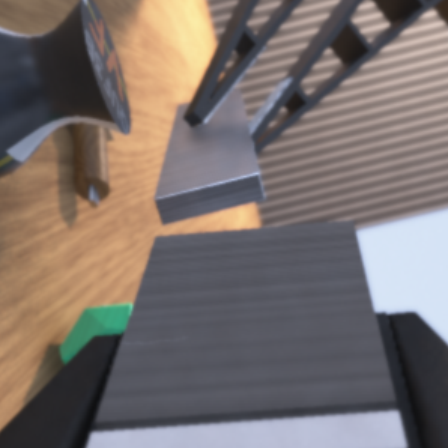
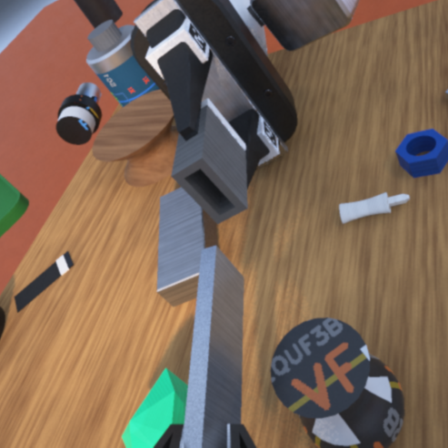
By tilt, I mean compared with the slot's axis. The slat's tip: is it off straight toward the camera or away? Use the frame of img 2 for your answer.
Toward, by 7°.
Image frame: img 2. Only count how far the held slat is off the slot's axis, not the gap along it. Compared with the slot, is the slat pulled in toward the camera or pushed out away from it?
Pushed out
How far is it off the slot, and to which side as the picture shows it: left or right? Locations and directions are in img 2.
6 mm to the right
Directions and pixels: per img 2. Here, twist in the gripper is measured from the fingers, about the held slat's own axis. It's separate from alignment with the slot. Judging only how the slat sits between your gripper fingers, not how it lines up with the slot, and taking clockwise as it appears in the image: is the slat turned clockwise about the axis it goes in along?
No
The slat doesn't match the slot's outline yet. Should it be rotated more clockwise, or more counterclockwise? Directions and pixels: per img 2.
It should be rotated more counterclockwise.
